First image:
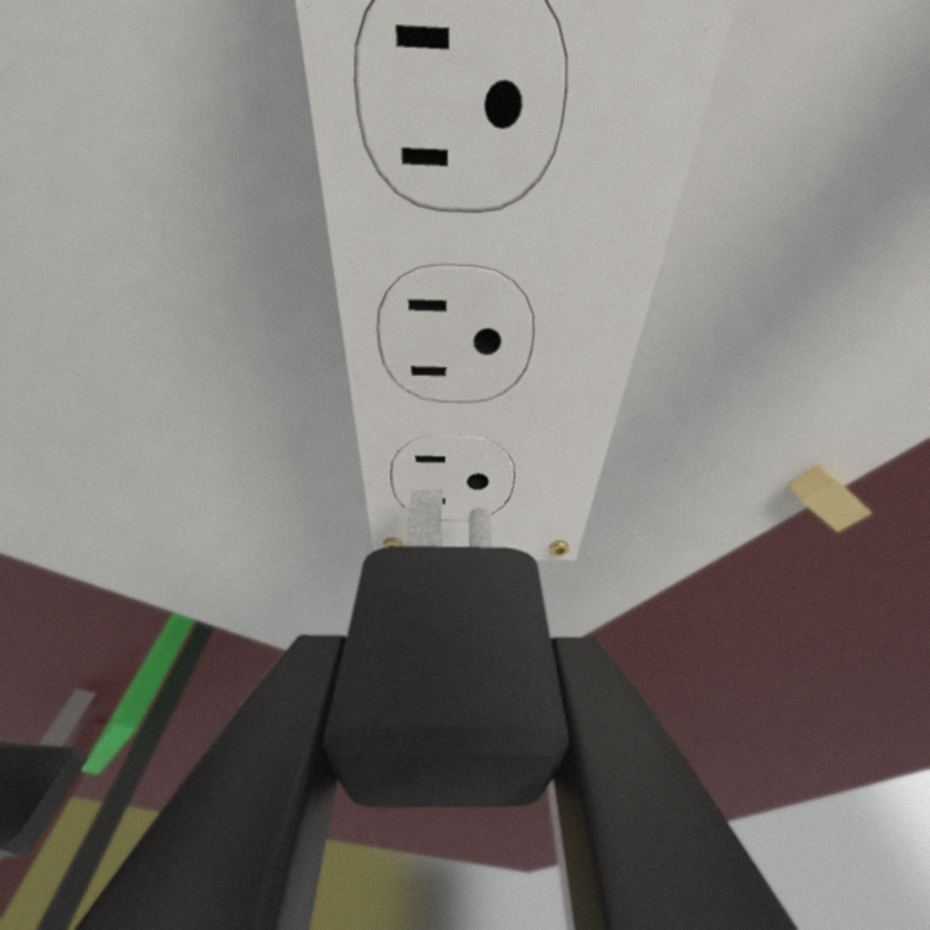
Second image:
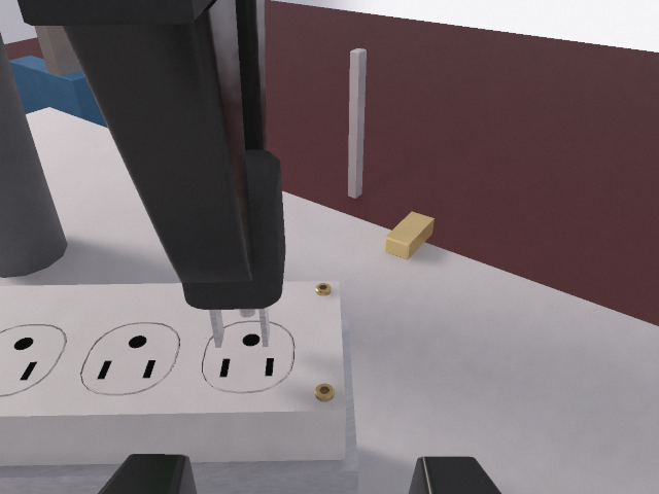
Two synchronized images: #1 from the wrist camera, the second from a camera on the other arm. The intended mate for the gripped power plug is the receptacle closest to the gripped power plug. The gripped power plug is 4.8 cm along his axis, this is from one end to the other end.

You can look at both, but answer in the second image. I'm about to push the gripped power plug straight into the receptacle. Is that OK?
Yes. It's lined up and straight, so push it straight in.

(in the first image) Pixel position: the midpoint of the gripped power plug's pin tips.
[452, 513]

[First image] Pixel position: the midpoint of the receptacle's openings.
[452, 481]

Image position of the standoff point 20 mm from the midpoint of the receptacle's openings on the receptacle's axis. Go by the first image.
[451, 547]

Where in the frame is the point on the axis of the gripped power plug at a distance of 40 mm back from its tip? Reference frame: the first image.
[447, 712]

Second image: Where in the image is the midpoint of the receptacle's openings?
[249, 354]

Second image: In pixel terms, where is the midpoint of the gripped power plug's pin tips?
[245, 327]

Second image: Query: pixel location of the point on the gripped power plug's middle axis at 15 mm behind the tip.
[240, 285]

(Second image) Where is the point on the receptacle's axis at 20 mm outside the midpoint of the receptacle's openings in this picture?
[242, 302]

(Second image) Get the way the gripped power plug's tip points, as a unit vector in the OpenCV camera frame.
[0.01, 0.83, 0.56]

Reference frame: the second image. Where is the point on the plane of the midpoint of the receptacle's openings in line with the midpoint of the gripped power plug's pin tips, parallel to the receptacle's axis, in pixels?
[248, 354]

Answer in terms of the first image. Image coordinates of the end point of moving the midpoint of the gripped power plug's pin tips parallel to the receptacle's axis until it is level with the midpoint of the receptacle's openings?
[452, 481]
